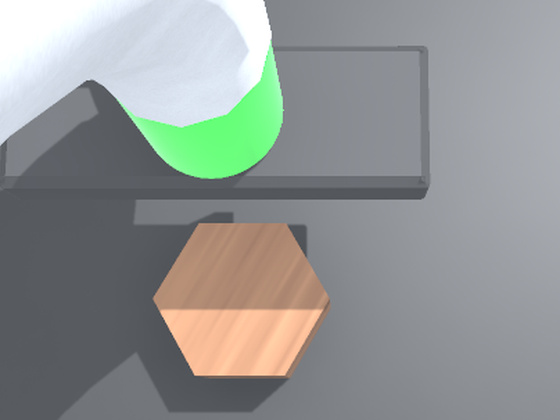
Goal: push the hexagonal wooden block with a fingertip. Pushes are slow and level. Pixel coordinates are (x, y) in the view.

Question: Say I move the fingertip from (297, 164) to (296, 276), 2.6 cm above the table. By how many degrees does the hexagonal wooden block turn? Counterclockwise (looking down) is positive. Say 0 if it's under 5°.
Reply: -18

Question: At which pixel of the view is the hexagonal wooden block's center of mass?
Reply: (246, 303)
